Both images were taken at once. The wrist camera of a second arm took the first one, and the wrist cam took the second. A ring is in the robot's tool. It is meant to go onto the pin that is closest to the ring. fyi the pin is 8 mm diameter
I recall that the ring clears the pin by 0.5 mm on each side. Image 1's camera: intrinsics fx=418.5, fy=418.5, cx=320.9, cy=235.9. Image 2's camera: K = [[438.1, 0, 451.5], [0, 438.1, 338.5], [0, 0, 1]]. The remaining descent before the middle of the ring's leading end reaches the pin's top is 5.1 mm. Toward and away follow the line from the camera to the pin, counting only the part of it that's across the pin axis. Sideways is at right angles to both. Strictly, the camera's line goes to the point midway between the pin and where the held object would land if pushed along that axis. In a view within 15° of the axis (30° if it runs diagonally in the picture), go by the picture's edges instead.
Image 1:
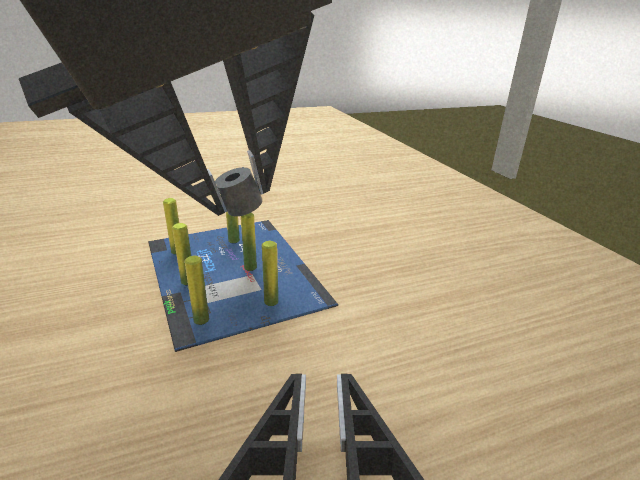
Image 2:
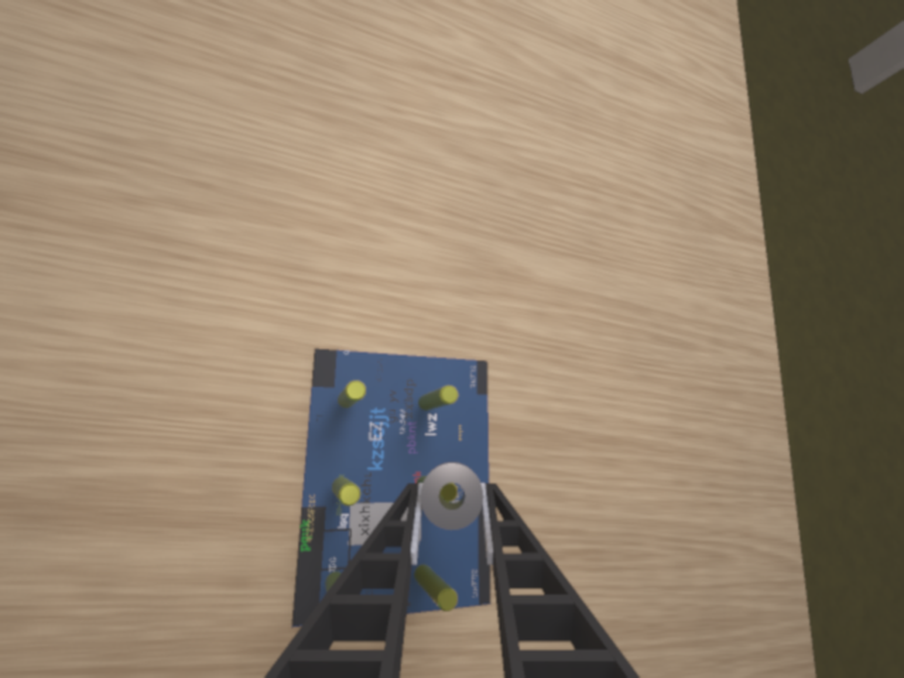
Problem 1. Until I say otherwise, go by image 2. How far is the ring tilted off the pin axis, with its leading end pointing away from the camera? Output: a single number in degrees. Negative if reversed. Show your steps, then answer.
Leading end at (451,490)
10 mm back along its center line: (451,493)
If it were straight, that would be at (460,493)
The difference has a component of 8.1 px closer to the camera
At about 2.61 px/mm, that's 8.1 / 2.61 = 3.1 mm
Its rear end leans asin(3.1 / 10) = 18° that way, so its leading end points farther from the camera
=> 18

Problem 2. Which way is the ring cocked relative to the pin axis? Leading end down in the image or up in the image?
up

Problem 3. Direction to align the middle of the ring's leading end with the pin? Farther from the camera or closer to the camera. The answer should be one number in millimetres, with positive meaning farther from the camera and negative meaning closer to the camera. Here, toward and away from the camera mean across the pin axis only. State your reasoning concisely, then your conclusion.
Image 2: leading end at (451,490), pin at (449,492)
Image 1: leading end at (245,205), pin at (247,214)
Let g be the gap along the axis, d the offset away from image 2's camera, and s the offset downward in image 2
s ≈ -0.8 mm
In image 2 it looks 0.9 mm out along the axis: 0.33 g + 0.94 d + 0.01 s = 0.9
In image 1 it looks 5.0 mm out along the axis: 0.91 g - 0.01 d - 0.42 s = 5.0
Solving: g = 5.1 mm, d = -0.8 mm
=> 0.8
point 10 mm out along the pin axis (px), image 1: (246,198)
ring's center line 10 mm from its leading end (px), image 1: (238,191)
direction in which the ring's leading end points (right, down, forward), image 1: [0.27, 0.78, 0.57]
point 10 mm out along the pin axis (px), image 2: (457,494)
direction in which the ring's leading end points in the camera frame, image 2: [0.00, 0.24, 0.97]
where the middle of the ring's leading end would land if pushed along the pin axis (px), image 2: (447,489)
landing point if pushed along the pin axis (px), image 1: (245,213)
